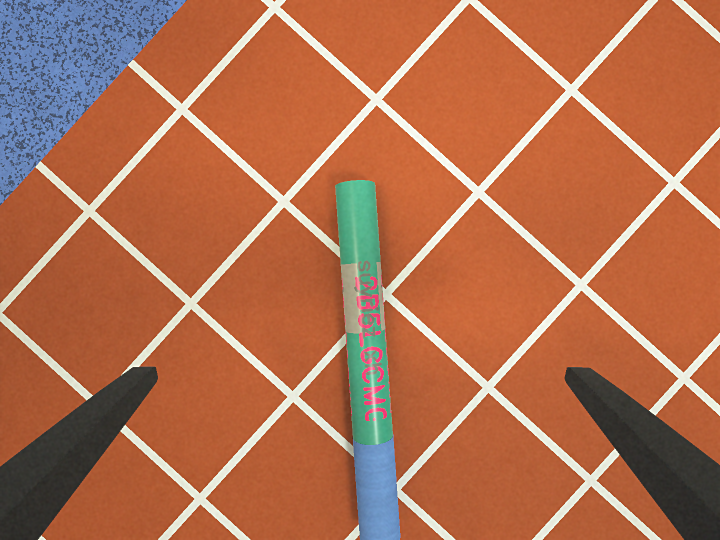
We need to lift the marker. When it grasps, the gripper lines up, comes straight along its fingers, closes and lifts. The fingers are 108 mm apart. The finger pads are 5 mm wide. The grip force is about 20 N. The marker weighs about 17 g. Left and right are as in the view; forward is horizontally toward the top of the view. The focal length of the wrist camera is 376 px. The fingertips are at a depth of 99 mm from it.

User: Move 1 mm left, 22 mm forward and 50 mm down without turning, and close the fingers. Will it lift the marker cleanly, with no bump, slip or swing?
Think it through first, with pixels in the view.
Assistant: Open fingertips: (222, 283) and (493, 283)
Their height above the table: 8 mm
Way in: clear.
The fingers overlap it by 9 mm from their tips.
Width at the pads: 15 mm
Once gripped, the pads press on it about 5° from head-on.
Weight: about 17 g
Center of mass: (367, 361)
The pads can hold that.
Answer: Yes.

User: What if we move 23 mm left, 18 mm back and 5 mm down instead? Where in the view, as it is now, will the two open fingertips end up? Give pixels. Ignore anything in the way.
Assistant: (85, 432) and (472, 432)

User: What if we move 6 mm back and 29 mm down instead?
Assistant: (203, 366) and (519, 366)

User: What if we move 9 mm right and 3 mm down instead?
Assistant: (195, 369) and (592, 370)

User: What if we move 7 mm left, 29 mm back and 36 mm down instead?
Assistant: (192, 427) and (492, 427)

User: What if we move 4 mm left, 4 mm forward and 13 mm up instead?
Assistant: (110, 370) and (579, 371)
